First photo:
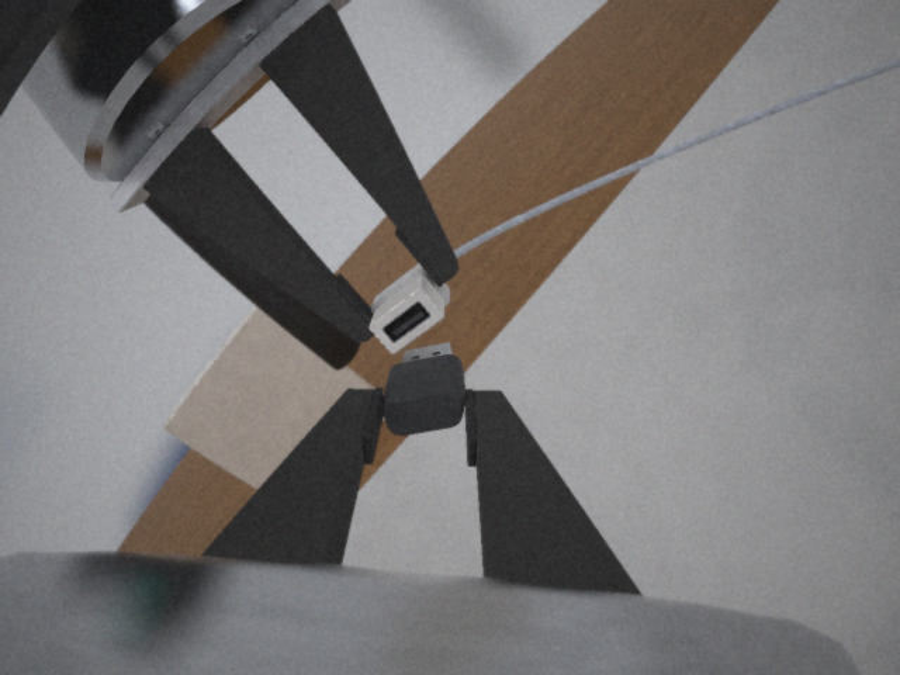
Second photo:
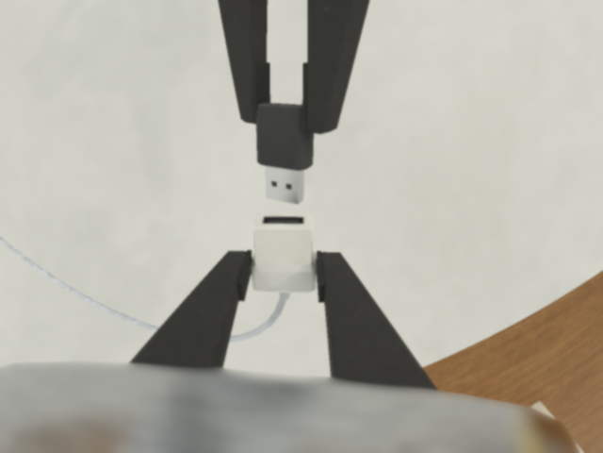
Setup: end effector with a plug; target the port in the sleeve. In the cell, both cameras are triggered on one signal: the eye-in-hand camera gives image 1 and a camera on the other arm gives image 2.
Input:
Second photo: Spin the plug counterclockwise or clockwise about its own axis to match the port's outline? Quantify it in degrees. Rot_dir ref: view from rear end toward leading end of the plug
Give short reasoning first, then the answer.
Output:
Across its leading end, its midline runs from (269, 196) to (301, 202)
Matched to the port, that would run from (266, 199) to (303, 199)
So it's rolled about 25° clockwise
Answer: 25 deg counterclockwise

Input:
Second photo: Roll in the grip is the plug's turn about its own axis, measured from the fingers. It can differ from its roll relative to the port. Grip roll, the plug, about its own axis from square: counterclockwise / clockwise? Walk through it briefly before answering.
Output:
Across its leading end, its midline runs from (269, 196) to (301, 202)
Square in the fingers, that would run from (271, 195) to (299, 204)
So it's rolled about 13° counterclockwise
Answer: counterclockwise

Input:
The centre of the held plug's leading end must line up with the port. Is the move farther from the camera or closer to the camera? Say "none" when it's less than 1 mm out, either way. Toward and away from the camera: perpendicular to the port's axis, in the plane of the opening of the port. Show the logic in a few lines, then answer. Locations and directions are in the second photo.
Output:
The second photo: leading end at (284, 199), port at (283, 220)
The first photo: leading end at (428, 354), port at (406, 322)
Let g be the gap along the axis, d the offset away from the second photo's camera, and s the offset to the right in the second photo
s ≈ 0.5 mm
In the second photo it looks 6.8 mm out along the axis: 0.9 g + 0.44 d = 6.8
In the first photo it looks 7.6 mm across the axis (right is positive): 0.81 d - 0.59 s = 7.6
Solving: g = 2.8 mm, d = 9.7 mm
Answer: closer

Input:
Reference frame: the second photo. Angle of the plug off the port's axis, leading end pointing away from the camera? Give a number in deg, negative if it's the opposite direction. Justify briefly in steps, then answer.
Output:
If it were straight, the plug would be seen about 67° from end-on
It's seen about 67° from end-on
Its rear end leans 67 - 67 = 0°
Answer: 0
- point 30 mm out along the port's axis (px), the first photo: (394, 373)
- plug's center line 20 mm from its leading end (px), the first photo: (425, 390)
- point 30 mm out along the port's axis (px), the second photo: (282, 122)
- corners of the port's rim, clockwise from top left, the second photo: (264, 216), (303, 217), (303, 224), (262, 223)
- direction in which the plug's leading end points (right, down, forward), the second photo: [-0.01, 0.89, 0.46]
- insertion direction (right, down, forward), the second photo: [-0.01, 0.89, 0.46]
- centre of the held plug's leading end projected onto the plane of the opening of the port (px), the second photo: (284, 207)
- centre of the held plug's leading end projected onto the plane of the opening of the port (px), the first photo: (429, 349)

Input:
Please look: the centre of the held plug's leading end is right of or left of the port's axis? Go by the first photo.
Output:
right

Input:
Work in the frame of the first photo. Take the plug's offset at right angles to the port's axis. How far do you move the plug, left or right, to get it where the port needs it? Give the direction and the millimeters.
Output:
7.1 mm left
